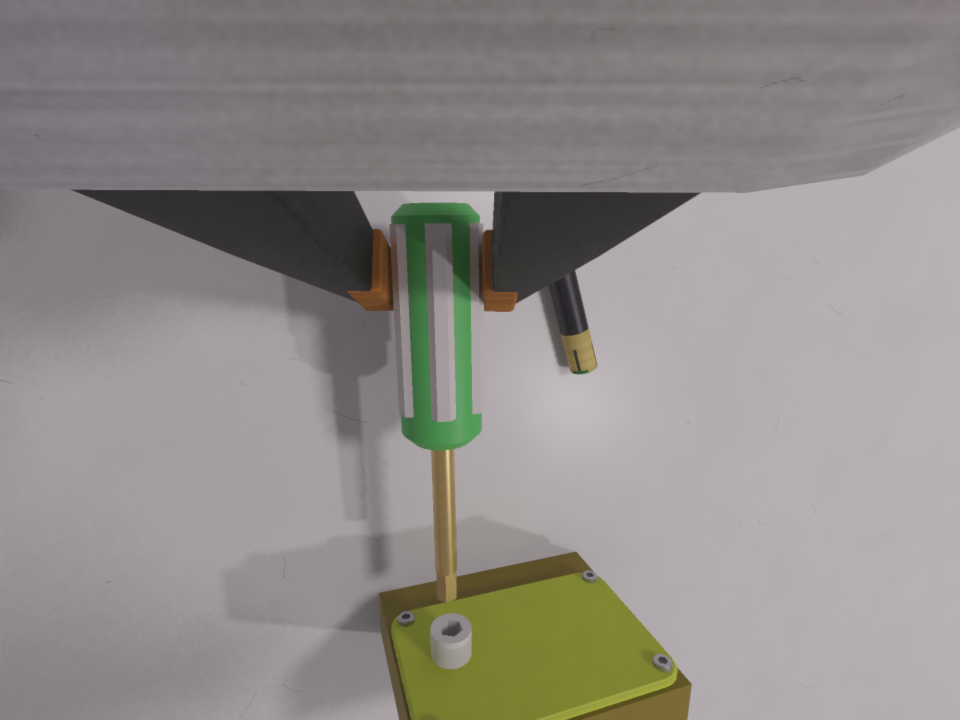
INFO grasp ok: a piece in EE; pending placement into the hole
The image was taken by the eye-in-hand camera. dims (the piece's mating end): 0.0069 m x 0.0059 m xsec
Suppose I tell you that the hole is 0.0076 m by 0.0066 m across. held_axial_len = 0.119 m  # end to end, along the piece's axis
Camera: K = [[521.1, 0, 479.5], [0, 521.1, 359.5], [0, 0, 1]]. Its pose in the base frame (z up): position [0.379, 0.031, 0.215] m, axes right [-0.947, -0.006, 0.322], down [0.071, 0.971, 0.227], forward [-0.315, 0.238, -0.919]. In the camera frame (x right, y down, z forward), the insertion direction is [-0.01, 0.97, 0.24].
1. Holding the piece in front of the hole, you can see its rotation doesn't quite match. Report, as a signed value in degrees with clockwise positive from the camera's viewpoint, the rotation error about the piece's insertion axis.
+19 degrees
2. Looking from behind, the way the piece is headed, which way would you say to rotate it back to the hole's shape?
Counterclockwise.
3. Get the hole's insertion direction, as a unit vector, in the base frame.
[0.00, 1.00, 0.00]
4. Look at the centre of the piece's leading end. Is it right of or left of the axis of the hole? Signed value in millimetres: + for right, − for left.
-1.2
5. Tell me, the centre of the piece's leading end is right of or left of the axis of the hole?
left
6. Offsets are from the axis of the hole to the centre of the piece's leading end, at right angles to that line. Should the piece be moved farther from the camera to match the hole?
No
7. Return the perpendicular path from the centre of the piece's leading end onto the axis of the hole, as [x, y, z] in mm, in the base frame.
[-0.1, 0.0, 3.9]
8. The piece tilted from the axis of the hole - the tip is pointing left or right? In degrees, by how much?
1° right
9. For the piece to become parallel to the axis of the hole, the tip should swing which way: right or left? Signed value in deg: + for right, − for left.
-1
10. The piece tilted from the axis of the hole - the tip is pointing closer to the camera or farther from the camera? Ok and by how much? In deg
0°
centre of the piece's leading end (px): [447, 596]
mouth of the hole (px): [451, 628]
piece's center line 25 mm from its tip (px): [444, 525]
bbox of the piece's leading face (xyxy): [438, 590, 455, 602]
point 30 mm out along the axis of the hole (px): [450, 543]
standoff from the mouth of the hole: 8.6 mm
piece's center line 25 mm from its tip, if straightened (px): [446, 525]
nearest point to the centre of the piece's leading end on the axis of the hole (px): [450, 604]
